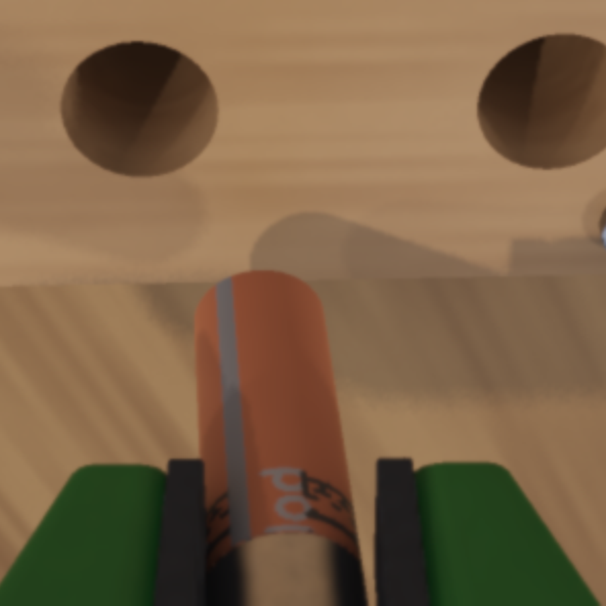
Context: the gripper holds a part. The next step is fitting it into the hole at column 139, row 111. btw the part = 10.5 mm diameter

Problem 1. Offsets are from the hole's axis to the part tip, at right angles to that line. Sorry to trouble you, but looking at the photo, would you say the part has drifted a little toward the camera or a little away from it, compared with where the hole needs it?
away
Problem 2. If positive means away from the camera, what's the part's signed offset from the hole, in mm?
+13.2 mm
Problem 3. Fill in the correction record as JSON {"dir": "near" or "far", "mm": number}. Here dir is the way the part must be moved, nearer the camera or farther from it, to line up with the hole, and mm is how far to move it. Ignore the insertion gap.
{"dir": "near", "mm": 13.2}
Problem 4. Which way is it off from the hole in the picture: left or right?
Right
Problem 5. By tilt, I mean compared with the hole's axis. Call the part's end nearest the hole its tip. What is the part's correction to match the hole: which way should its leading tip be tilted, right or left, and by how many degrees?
Right, 3 degrees
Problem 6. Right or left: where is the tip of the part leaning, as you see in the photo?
left
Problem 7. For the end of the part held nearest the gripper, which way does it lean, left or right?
right
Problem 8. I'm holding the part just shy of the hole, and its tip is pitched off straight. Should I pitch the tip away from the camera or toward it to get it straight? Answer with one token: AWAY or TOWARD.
AWAY
